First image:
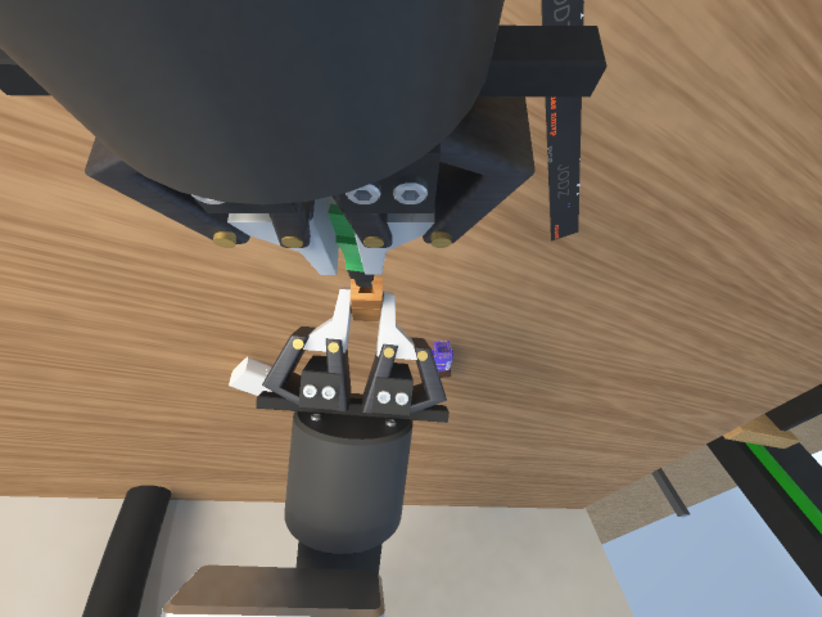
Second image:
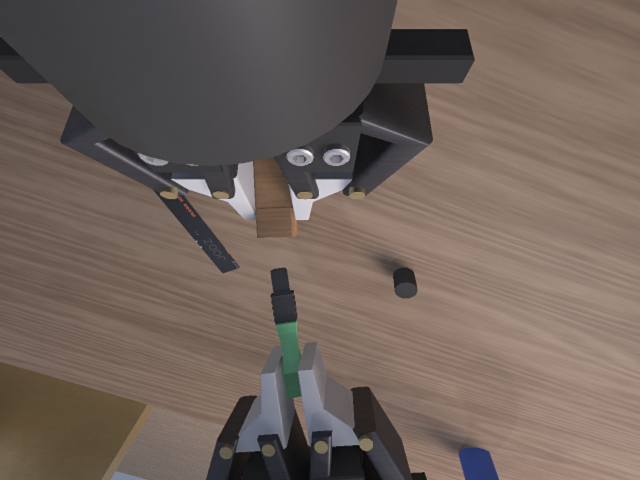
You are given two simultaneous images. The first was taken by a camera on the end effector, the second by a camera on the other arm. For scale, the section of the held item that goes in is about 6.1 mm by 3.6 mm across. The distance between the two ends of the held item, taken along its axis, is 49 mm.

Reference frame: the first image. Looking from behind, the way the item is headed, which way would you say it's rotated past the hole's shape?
Clockwise.
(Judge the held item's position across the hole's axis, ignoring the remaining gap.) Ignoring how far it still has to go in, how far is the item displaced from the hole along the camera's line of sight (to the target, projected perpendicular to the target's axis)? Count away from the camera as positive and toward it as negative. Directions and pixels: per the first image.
-2.4 mm
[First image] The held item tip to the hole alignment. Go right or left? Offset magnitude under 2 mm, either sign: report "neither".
neither
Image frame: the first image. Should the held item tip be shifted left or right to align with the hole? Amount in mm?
Right, 0.4 mm
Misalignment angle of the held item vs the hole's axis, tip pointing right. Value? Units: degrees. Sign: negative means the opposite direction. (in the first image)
6
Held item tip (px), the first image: (365, 283)
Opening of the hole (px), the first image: (366, 288)
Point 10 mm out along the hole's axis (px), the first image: (366, 279)
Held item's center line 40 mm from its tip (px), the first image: (349, 229)
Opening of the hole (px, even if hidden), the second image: (278, 236)
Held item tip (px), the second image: (278, 268)
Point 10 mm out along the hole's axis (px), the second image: (279, 262)
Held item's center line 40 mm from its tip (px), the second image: (293, 371)
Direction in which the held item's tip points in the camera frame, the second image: [-0.13, -0.99, -0.09]
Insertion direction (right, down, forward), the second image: [-0.03, -0.99, -0.10]
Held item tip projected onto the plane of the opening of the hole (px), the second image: (277, 236)
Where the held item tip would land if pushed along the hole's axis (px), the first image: (365, 294)
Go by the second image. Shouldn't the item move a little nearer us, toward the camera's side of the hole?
No
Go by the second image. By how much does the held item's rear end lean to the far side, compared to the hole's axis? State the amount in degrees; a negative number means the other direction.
-1
